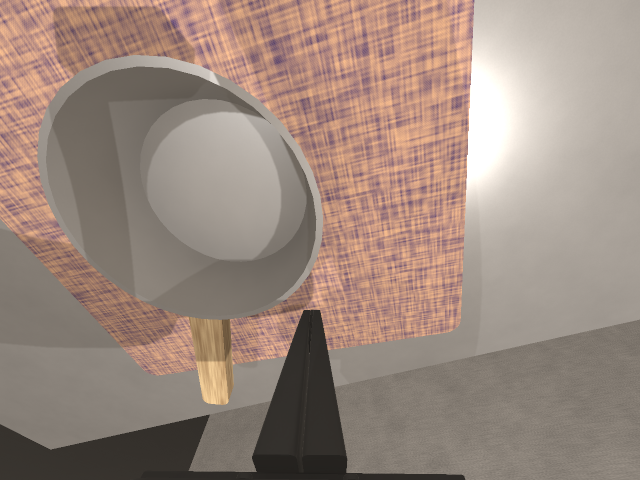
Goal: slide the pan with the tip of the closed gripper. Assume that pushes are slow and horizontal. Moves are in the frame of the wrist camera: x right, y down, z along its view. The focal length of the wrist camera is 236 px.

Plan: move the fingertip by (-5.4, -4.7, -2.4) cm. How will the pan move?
It slides along with almost no turn.

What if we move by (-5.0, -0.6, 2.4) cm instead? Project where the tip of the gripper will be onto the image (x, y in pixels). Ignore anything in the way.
(248, 297)

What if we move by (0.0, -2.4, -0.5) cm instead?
(311, 280)

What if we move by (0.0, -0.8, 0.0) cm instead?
(312, 302)

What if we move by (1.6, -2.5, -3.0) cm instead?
(339, 286)

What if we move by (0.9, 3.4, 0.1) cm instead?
(325, 363)

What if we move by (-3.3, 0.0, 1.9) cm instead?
(269, 306)
